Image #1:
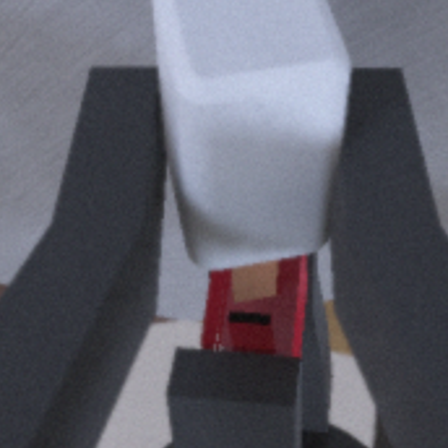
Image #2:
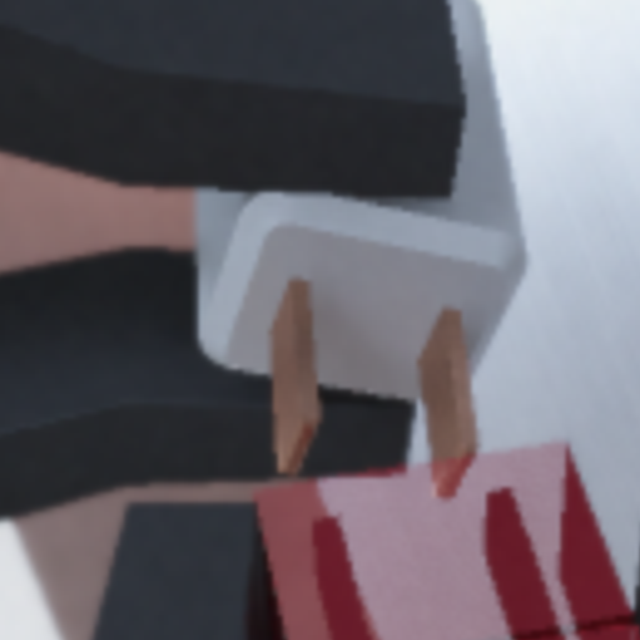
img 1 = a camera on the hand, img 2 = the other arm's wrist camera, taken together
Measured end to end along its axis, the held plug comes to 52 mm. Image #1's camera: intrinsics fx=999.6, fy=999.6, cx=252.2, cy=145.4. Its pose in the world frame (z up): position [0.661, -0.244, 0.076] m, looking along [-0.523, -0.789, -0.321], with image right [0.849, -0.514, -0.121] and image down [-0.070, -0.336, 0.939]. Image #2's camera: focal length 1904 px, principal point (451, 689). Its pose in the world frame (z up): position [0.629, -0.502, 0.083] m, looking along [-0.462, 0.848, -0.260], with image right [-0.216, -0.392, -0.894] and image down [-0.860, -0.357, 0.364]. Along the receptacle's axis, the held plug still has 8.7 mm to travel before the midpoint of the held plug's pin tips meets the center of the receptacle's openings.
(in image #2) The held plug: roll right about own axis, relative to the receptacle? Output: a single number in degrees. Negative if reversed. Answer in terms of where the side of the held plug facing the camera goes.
19

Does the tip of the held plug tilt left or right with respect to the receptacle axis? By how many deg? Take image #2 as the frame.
8° left

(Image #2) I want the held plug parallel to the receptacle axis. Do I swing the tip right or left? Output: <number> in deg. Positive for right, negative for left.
8

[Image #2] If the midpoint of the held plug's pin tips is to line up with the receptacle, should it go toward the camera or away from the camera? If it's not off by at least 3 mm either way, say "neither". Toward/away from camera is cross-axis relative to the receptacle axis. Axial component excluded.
neither

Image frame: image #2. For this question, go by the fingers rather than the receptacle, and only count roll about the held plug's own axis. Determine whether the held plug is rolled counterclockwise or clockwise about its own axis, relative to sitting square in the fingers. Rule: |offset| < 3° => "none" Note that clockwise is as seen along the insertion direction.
Counterclockwise

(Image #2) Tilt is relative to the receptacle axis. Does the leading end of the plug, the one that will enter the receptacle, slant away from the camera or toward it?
away

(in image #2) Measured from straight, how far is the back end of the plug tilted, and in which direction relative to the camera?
2°, toward the camera

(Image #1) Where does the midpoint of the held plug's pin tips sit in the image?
(245, 261)

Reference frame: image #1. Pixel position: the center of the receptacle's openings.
(254, 281)

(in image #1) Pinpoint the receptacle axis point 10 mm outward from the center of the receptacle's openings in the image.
(250, 253)

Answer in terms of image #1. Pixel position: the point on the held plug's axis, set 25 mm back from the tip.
(245, 159)

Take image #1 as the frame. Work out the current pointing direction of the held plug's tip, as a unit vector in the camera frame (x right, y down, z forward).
[-0.01, 0.64, 0.77]

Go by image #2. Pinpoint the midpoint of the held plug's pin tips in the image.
(379, 463)

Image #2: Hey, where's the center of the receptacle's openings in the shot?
(413, 535)

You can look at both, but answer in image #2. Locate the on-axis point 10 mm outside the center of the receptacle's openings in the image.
(385, 442)

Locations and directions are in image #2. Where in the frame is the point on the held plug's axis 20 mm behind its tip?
(360, 283)

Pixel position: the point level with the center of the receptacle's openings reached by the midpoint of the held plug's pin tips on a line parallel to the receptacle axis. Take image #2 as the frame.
(403, 544)

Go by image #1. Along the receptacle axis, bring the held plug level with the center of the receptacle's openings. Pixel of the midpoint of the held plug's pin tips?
(248, 285)
